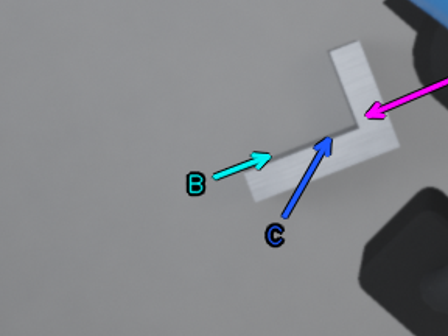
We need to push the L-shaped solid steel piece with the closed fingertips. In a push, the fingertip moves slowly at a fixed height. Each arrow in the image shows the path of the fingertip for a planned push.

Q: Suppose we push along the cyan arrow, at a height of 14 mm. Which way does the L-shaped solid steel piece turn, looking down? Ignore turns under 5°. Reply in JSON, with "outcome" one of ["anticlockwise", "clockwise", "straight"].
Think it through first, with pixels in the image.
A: The push goes from (215, 176) to (267, 156).
In the image, it goes mostly right.
The center of mass is at (333, 131).
The push's line passes through the center of mass.
Pushing right, through the center of mass, slides it with almost no turn.
Answer: {"outcome": "straight"}
